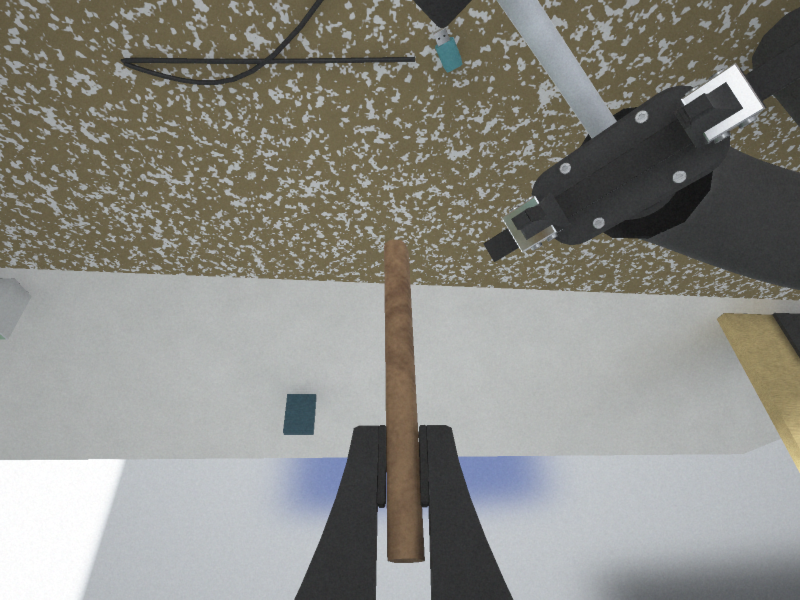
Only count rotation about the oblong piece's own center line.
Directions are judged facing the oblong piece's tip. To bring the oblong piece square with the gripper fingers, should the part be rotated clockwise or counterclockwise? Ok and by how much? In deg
counterclockwise, 14 degrees
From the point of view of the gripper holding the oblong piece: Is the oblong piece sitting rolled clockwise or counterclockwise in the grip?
counterclockwise
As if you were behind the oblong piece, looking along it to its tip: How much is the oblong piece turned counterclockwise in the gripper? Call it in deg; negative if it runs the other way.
14
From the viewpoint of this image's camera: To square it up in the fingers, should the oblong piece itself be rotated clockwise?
yes
